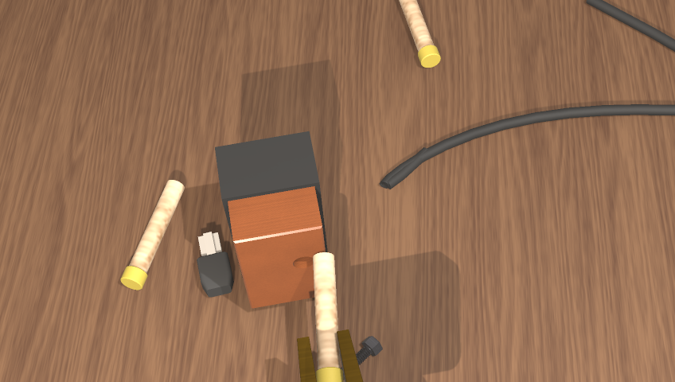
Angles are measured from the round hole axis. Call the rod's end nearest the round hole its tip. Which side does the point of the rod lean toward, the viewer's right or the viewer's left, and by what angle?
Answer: The viewer's right, 7.2°

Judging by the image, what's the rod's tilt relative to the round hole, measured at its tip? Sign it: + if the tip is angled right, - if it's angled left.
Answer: 7.2°

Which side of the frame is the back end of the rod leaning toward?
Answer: Left

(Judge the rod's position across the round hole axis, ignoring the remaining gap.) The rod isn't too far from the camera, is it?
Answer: No, it isn't.

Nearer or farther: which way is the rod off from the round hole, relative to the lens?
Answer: Nearer

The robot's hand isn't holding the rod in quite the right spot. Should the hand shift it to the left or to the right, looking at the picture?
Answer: It should shift it to the left.

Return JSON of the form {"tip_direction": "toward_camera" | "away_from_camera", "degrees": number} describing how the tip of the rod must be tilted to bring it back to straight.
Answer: {"tip_direction": "away_from_camera", "degrees": 4.6}

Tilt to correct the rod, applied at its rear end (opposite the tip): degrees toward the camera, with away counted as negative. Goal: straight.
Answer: 4.6°
